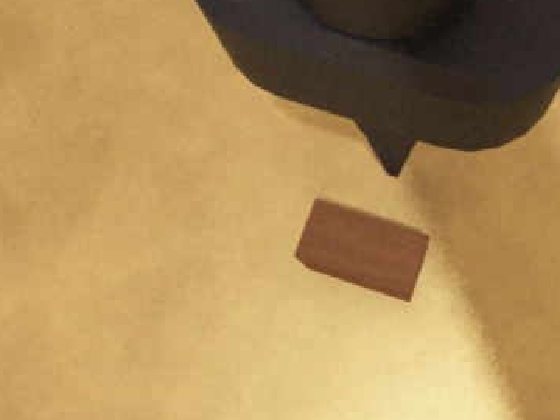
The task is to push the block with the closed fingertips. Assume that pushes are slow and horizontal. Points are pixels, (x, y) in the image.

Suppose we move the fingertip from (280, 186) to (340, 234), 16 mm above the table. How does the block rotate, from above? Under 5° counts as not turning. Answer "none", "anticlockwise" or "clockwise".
none

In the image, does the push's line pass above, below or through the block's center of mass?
Through it

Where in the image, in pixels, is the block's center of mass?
(365, 253)

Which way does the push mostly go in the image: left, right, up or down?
right
